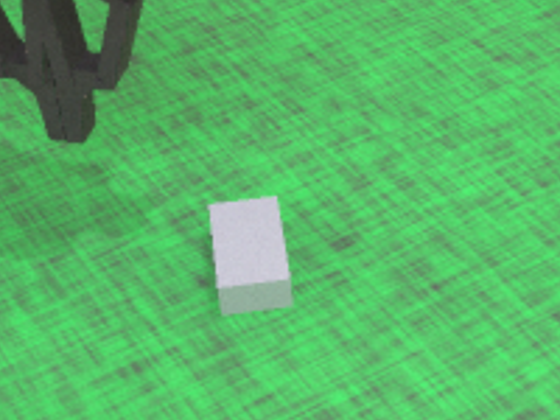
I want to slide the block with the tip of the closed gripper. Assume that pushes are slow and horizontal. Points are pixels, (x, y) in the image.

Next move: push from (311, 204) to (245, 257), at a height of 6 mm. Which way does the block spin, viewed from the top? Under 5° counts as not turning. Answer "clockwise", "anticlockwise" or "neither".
anticlockwise
